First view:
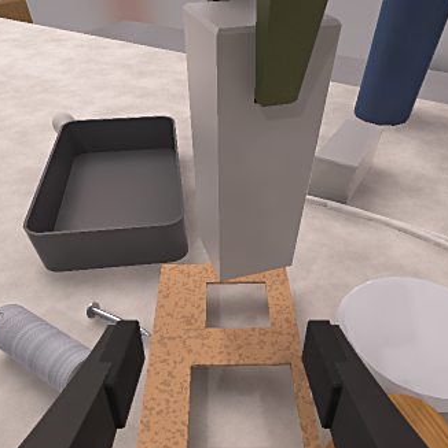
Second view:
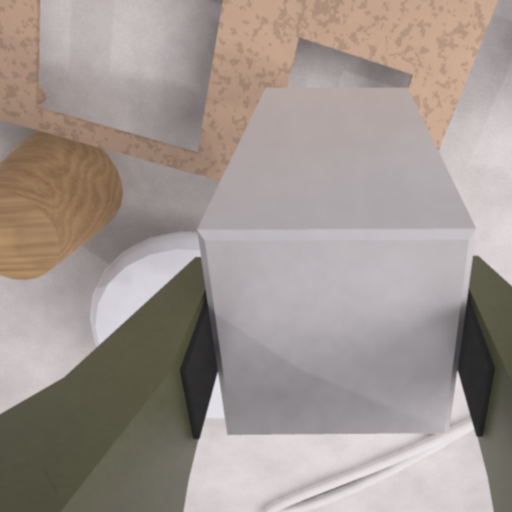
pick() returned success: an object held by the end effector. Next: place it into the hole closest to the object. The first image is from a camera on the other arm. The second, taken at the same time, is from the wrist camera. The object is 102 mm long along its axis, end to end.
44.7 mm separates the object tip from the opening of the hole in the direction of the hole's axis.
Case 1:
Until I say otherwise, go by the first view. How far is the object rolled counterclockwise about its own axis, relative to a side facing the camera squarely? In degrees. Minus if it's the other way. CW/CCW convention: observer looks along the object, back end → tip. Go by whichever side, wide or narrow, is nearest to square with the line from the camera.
22

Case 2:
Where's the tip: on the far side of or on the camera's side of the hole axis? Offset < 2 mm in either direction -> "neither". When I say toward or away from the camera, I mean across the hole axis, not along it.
neither

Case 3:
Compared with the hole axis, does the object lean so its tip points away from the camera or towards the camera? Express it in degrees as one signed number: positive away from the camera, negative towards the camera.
0

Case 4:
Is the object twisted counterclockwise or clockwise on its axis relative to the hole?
Counterclockwise
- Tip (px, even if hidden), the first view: (243, 251)
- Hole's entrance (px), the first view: (237, 303)
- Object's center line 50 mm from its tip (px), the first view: (248, 164)
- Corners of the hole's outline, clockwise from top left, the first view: (206, 281), (265, 281), (271, 327), (205, 328)
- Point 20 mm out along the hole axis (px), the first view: (238, 282)
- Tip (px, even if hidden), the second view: (337, 157)
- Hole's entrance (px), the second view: (339, 115)
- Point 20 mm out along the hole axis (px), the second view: (340, 130)
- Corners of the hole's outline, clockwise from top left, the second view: (298, 37), (413, 74), (375, 183), (271, 153)
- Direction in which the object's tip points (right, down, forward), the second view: [-0.01, -0.55, 0.84]
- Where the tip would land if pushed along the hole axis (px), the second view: (336, 119)
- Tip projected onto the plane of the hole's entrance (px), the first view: (240, 304)

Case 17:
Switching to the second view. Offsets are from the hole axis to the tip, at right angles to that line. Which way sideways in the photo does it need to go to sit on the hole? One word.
right

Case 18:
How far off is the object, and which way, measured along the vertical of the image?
1.6 mm toward the bottom

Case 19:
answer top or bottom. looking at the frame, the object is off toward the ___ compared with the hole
bottom
